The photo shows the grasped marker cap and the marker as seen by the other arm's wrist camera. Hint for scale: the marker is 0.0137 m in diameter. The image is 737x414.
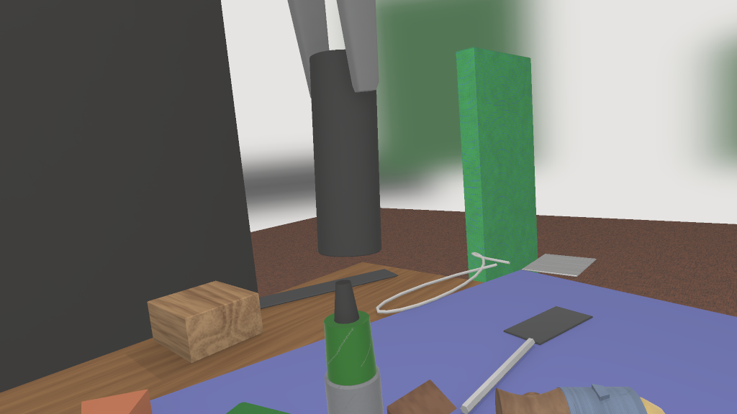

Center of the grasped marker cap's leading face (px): [349, 250]
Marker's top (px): [343, 282]
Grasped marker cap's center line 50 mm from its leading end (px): [343, 79]
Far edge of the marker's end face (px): [342, 279]
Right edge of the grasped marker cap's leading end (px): [381, 249]
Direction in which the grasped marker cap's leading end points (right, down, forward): [0.03, 1.00, 0.09]
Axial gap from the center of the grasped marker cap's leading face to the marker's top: 4.9 mm
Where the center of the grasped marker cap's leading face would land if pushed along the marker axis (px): [351, 266]
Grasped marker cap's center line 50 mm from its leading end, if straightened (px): [333, 78]
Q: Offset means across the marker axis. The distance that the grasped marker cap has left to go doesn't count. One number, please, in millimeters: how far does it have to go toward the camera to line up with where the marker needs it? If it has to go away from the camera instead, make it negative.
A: +14.1 mm
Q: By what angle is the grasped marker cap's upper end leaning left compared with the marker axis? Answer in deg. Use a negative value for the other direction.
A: -3
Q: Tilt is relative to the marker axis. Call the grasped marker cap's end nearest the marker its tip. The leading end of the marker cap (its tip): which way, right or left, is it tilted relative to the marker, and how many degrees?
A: Left, 3°
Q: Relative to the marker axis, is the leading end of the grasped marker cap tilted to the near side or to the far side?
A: Near side
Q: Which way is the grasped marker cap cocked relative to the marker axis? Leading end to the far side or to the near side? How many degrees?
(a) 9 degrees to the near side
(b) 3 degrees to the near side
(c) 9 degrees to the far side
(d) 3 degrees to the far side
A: b
